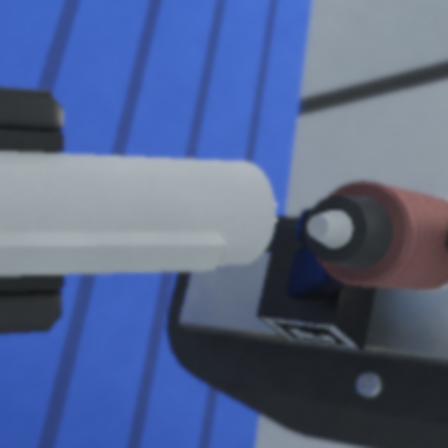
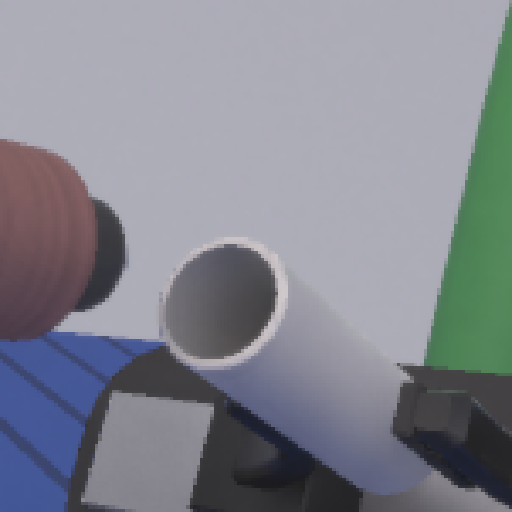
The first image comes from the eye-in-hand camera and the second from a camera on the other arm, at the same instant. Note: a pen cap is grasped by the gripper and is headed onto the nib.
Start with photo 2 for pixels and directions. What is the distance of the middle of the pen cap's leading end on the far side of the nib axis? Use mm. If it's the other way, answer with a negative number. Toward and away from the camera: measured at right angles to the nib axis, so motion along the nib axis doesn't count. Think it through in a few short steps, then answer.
Photo 2: leading end at (219, 301), nib at (114, 259)
Photo 1: leading end at (241, 213), nib at (318, 226)
Let g be the gap along the axis, d the offset away from photo 2's camera, and s the offset downward in photo 2
s ≈ 2.4 mm
In photo 2 it looks 10.6 mm out along the axis: 0.62 g - 0.78 d + 0.01 s = 10.6
In photo 1 it looks -0.3 mm across the axis (down is positive): 0.98 d + 0.2 s = -0.3
Solving: g = 16.1 mm, d = -0.8 mm
Final answer: -0.8
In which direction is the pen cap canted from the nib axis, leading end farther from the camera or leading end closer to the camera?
Closer
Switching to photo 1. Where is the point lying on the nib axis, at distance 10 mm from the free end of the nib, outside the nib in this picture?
(281, 221)
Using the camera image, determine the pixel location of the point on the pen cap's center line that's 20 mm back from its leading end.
(116, 211)
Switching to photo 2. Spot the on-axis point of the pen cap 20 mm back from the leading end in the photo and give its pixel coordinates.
(304, 369)
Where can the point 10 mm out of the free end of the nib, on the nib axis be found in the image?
(179, 270)
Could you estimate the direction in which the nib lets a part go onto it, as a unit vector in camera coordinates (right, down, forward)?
[-0.69, -0.09, -0.72]
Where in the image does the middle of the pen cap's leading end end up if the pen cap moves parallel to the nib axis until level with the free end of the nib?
(117, 286)
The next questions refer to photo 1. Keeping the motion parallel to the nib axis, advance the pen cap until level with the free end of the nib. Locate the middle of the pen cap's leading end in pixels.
(303, 222)
